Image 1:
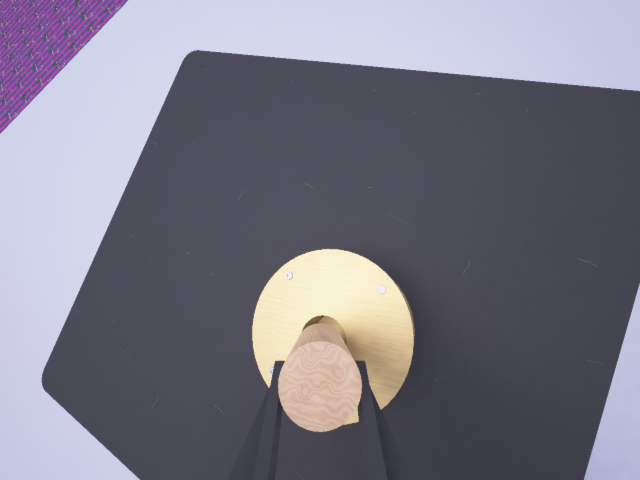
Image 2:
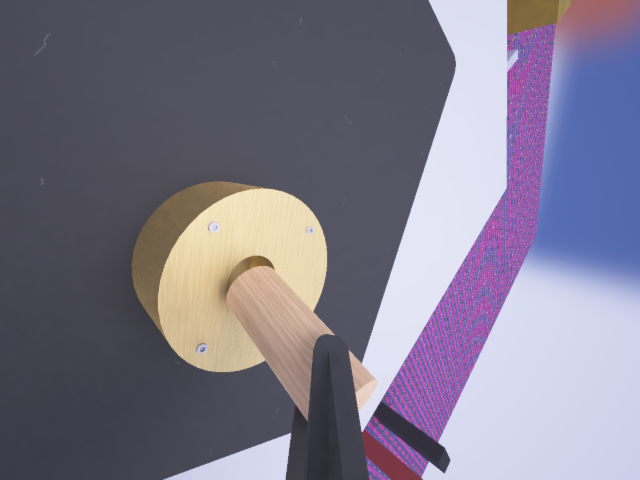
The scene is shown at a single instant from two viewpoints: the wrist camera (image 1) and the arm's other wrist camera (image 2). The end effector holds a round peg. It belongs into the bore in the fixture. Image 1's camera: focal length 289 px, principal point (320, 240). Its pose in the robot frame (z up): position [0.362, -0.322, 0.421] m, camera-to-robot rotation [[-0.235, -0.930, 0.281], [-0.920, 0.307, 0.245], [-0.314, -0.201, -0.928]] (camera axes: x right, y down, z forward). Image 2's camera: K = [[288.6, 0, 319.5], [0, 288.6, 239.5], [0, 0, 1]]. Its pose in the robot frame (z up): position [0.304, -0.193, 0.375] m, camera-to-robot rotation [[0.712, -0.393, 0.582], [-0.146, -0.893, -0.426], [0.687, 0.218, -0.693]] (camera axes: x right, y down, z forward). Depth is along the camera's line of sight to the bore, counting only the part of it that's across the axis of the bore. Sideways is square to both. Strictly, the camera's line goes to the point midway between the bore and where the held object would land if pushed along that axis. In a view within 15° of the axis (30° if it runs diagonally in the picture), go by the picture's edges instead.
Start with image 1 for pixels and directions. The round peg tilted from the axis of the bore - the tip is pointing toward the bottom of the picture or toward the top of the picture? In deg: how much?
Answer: up, 8°
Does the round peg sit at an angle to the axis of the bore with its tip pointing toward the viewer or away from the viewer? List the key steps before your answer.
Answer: Tip at (320, 348)
50 mm back along its center line: (320, 372)
If it were straight, that would be at (278, 368)
The difference has a component of 35.2 px toward the viewer
At about 2.5 px/mm, that's 35.2 / 2.5 = 14.1 mm
Its back end leans asin(14.1 / 50) = 16° that way, so its tip points away from the viewer
So: away
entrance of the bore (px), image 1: (322, 340)
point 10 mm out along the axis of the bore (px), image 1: (317, 342)
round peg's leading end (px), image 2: (252, 288)
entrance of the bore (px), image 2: (252, 282)
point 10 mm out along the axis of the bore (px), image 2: (263, 288)
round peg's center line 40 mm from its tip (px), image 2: (303, 352)
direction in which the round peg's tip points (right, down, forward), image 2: [-0.63, -0.51, 0.58]
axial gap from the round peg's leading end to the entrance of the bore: 6.2 mm
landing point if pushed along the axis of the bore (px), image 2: (246, 284)
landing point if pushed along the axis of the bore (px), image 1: (323, 347)
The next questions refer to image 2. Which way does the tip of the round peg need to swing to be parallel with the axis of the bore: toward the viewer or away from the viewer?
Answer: away
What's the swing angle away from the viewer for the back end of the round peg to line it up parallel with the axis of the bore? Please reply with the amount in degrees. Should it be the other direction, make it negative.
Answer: -12
